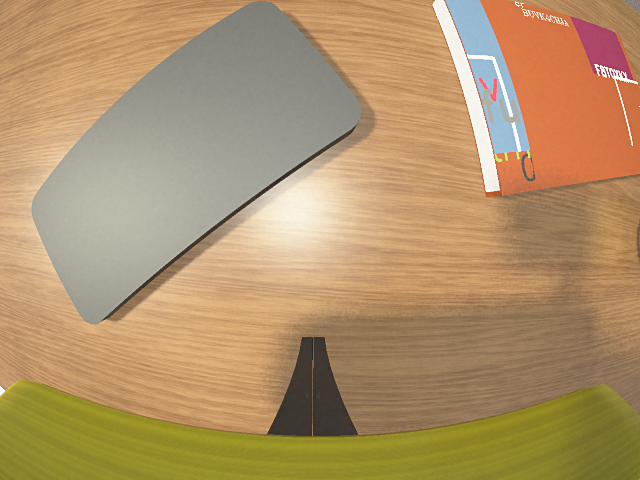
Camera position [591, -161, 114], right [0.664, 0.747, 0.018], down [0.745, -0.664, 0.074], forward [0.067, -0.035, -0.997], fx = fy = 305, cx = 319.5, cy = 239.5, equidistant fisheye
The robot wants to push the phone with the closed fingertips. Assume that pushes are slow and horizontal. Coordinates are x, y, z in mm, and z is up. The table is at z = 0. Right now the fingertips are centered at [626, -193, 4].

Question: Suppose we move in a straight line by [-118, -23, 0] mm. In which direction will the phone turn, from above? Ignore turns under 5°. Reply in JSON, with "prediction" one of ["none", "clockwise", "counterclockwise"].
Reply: {"prediction": "clockwise"}

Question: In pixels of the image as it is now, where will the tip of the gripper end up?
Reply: [96, 164]

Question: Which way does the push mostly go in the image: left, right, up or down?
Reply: left

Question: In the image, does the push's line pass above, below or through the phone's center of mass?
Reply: Below it
